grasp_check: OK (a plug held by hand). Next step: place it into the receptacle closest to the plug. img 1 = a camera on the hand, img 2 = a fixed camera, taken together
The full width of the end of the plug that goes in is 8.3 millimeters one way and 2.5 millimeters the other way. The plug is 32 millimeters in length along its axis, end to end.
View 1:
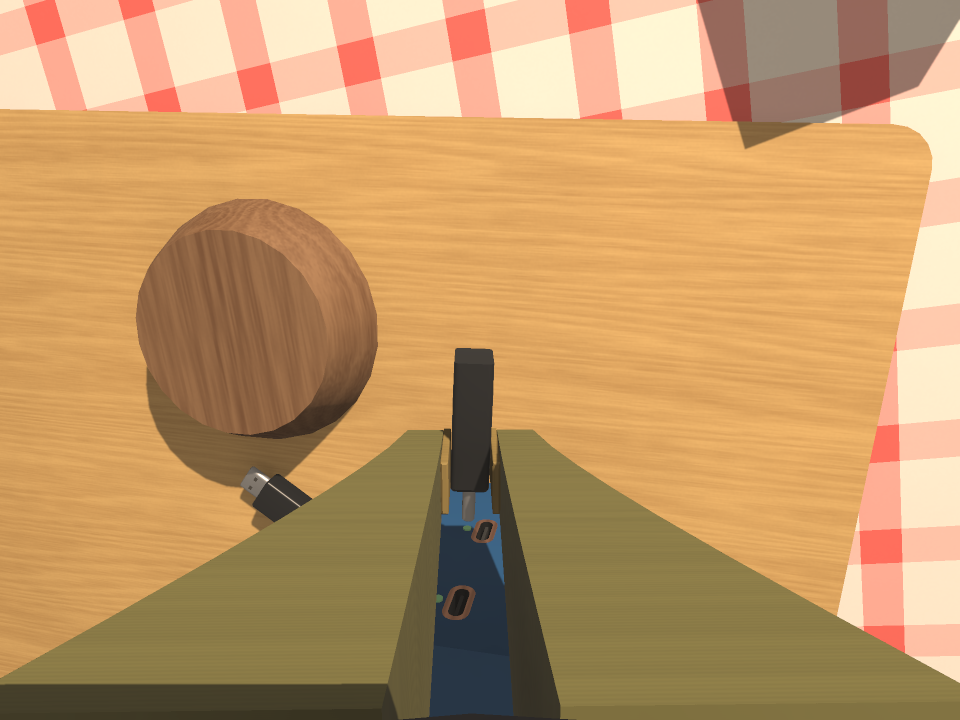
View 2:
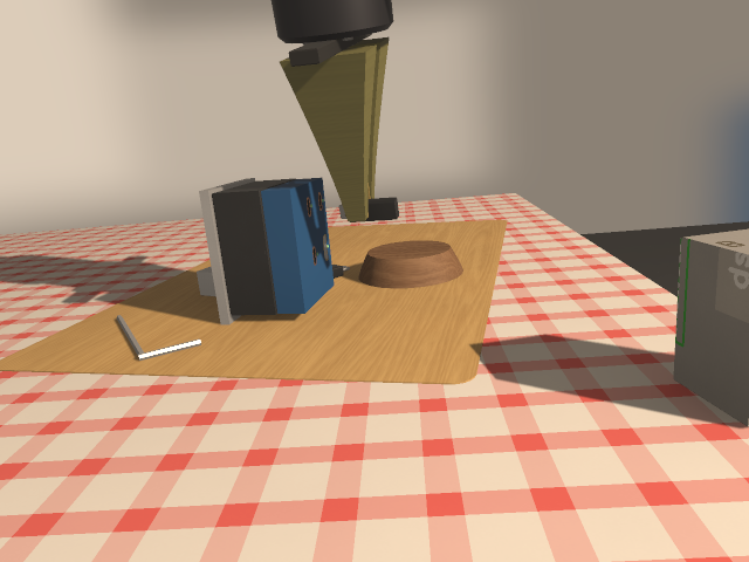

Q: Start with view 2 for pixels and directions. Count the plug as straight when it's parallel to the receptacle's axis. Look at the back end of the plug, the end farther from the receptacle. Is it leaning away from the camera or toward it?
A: Toward it

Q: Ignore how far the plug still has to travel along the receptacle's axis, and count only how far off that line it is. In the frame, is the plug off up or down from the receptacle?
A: down

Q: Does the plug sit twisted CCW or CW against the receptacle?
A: It sits twisted 12° CCW.

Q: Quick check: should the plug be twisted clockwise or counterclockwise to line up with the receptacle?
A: clockwise
